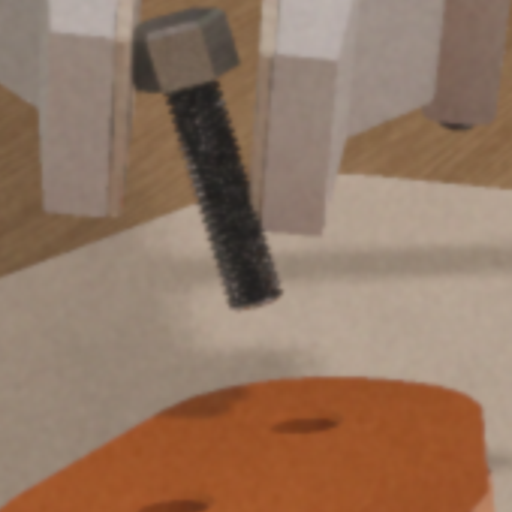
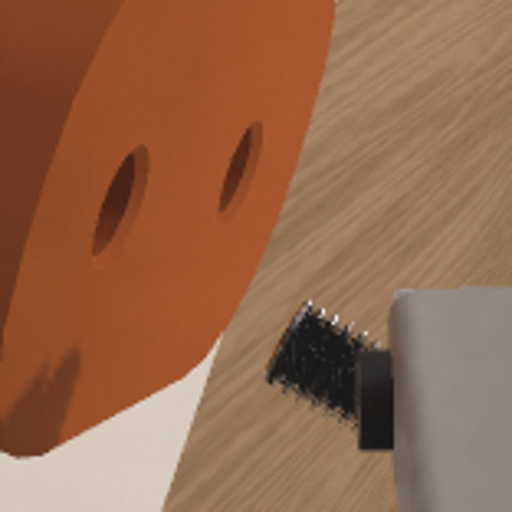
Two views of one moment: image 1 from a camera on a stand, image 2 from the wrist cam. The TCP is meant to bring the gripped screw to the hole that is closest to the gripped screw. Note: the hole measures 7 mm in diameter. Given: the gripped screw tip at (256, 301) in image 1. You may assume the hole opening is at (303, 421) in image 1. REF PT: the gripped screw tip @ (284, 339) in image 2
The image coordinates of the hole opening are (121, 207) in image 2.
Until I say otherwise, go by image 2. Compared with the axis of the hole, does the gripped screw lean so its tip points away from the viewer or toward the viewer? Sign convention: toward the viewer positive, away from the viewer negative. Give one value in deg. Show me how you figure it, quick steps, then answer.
If it were straight, the gripped screw would be seen about 79° from end-on
It's seen about 85° from end-on
Its rear end leans 85 - 79 = 6° away from the viewer, so its tip points toward the viewer
So: +6
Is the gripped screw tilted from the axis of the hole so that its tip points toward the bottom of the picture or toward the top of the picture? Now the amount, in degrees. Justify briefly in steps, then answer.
Tip at (284, 339)
10 mm back along its center line: (427, 422)
If it were straight, that would be at (437, 397)
The difference has a component of 27.1 px toward the bottom of the picture
At about 16.76 px/mm, that's 27.1 / 16.76 = 1.6 mm
Its rear end leans asin(1.6 / 10) = 9° that way, so its tip points toward the top of the picture
So: Up, 9°
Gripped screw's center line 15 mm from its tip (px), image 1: (213, 161)
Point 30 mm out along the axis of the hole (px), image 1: (277, 135)
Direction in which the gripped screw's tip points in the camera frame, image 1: [0.22, 0.90, 0.36]
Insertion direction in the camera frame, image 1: [0.03, 0.93, 0.36]
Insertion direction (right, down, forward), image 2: [-0.91, -0.29, 0.30]
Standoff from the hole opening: 12.5 mm
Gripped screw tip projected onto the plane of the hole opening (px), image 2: (102, 269)
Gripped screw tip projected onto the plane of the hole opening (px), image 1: (267, 418)
